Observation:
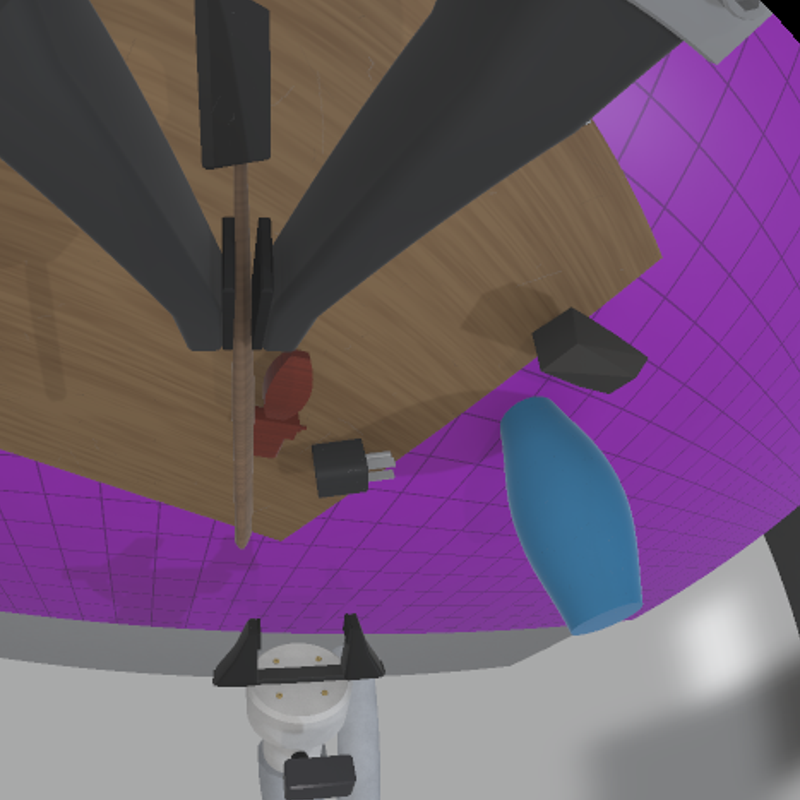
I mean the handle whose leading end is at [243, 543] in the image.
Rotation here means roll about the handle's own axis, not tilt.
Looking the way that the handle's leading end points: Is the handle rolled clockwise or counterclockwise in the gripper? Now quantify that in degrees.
clockwise, 25 degrees

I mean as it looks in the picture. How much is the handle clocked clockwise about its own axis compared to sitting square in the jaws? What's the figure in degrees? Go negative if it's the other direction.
+25

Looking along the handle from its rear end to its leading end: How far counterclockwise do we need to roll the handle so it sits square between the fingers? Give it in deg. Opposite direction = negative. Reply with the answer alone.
+25
